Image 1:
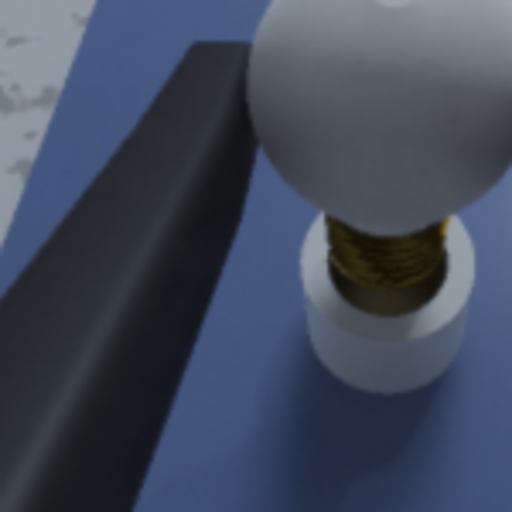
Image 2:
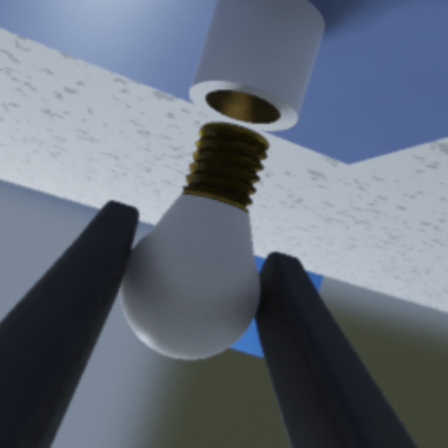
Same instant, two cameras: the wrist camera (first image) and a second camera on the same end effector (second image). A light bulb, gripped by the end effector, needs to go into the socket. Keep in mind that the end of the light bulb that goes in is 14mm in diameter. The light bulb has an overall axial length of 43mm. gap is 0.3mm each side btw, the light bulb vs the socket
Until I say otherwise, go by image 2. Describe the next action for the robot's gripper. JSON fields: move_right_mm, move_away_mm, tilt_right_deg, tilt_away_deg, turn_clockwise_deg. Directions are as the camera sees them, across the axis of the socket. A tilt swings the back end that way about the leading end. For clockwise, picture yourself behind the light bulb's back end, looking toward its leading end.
{"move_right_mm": -0.3, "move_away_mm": -0.2, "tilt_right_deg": 0, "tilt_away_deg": 0, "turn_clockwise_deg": 0}
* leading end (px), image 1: (386, 239)
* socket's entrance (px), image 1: (387, 260)
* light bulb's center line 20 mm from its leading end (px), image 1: (389, 145)
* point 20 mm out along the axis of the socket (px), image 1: (390, 174)
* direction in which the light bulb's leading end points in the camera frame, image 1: [0.05, 0.52, 0.85]
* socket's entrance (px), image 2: (242, 107)
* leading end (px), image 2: (235, 135)
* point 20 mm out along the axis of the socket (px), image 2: (211, 210)
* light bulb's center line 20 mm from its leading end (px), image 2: (204, 237)
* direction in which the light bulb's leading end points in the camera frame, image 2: [0.29, -0.96, -0.01]
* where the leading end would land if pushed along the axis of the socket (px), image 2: (243, 108)
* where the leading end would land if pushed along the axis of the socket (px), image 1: (385, 259)
